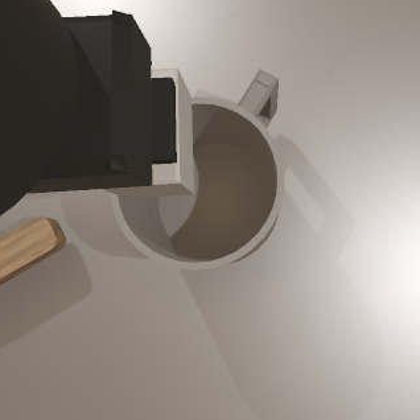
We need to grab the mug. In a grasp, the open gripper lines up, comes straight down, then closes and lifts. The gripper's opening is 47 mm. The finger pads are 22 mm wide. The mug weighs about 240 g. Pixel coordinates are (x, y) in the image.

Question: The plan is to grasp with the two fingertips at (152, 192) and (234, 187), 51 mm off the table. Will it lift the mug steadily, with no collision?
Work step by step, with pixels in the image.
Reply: Way in: a finger hits the mug at (112, 205).
Answer: No
